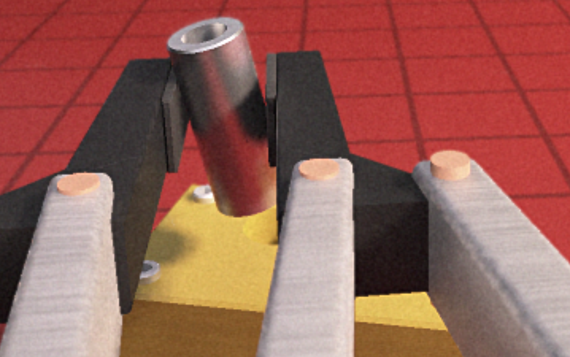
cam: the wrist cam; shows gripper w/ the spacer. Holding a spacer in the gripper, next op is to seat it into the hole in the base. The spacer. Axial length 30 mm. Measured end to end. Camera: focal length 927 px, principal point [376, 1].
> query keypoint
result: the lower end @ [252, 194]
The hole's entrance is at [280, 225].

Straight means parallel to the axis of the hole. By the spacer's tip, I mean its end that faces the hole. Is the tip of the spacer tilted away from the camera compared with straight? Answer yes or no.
yes
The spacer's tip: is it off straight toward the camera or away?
Away, by 5°.
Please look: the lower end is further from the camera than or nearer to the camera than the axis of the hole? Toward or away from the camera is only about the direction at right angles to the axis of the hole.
Nearer
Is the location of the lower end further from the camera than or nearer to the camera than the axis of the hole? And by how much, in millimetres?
Nearer, 11.8 mm
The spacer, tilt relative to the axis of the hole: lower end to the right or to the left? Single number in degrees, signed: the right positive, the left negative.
+11
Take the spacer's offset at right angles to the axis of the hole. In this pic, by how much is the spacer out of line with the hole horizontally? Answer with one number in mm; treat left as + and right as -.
+4.6 mm
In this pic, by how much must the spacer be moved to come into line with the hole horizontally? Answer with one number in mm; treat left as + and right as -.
-4.6 mm
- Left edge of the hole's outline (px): [243, 228]
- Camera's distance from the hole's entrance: 17.4 cm
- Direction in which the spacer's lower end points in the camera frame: [0.20, 0.91, 0.37]
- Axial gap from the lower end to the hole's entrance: 12.6 mm
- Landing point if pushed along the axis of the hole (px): [255, 262]
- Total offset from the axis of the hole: 12.7 mm
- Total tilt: 12 deg
